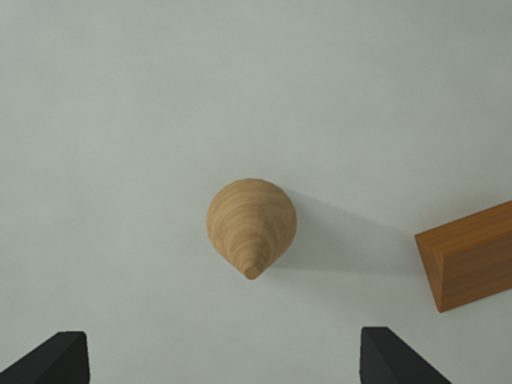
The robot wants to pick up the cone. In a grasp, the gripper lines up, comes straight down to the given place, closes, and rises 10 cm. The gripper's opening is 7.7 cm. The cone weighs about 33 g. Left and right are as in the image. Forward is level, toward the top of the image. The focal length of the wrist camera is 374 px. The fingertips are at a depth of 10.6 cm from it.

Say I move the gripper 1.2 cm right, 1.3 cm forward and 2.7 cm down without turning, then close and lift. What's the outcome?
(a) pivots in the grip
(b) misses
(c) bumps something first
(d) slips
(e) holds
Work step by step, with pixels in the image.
Open fingertips: [154, 276] and [374, 273]
Their height above the table: 8.0 cm
Way in: clear.
Between the pads: nothing. They close 0.7 cm short of it.
Answer: b
